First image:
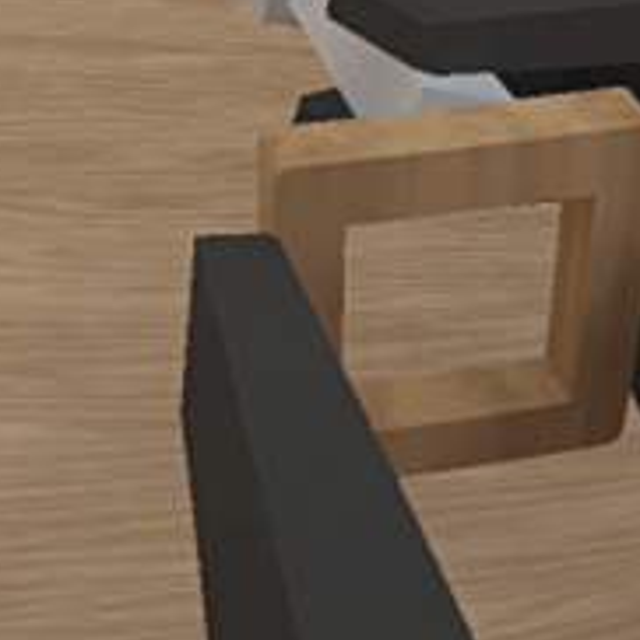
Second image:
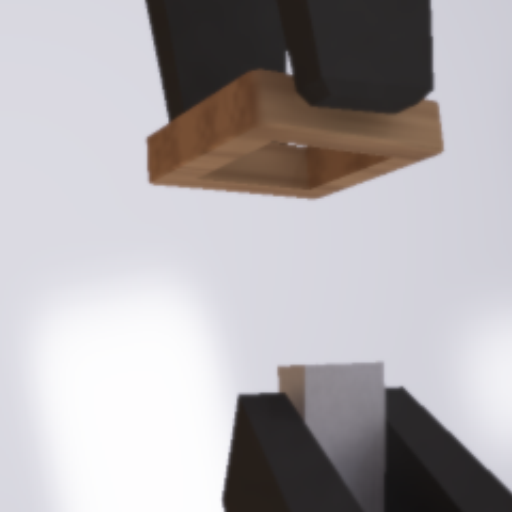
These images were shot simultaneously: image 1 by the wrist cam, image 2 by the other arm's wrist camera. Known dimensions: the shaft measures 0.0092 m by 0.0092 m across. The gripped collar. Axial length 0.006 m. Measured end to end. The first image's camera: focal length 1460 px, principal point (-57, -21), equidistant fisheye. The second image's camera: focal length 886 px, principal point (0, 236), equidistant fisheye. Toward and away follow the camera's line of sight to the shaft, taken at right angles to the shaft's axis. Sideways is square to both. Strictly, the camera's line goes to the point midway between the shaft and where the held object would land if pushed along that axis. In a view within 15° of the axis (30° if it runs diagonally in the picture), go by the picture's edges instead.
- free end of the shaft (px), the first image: (454, 140)
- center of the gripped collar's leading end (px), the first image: (442, 274)
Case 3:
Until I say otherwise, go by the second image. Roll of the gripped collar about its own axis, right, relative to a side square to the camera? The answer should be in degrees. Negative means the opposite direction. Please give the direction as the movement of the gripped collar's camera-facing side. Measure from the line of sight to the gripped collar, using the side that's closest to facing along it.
36
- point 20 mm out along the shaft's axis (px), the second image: (322, 184)
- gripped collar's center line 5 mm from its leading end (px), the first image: (461, 311)
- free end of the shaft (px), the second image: (329, 363)
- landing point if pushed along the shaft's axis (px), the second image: (300, 364)
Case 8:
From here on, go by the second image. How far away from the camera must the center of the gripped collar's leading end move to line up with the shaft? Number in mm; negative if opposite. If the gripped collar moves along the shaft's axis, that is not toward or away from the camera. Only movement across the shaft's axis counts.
-8.7
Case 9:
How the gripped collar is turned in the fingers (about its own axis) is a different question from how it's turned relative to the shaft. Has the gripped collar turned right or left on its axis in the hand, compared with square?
right
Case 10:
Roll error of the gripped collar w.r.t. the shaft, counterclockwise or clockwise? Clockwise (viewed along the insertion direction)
counterclockwise
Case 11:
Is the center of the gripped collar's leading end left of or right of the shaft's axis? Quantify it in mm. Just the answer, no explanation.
left, 3.4 mm
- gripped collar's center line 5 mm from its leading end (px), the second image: (289, 129)
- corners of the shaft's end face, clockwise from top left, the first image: (423, 87), (514, 100), (483, 190), (392, 179)
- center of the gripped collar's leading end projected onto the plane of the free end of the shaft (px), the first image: (358, 128)
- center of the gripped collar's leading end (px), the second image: (292, 168)
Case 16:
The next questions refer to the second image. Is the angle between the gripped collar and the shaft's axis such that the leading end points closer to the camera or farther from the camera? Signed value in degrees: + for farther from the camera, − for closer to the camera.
-2
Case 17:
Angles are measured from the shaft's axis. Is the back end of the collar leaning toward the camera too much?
No
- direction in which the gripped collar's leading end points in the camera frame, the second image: [0.00, 0.98, -0.18]
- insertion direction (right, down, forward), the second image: [0.00, 0.99, -0.15]
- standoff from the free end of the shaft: 24.0 mm
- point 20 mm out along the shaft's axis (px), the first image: (533, 257)
